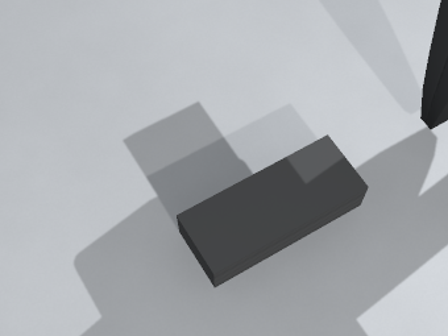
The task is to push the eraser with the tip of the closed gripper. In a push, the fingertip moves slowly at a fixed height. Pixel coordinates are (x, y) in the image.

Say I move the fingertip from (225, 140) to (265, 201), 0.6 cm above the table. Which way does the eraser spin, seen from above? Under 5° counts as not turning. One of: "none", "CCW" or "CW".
none
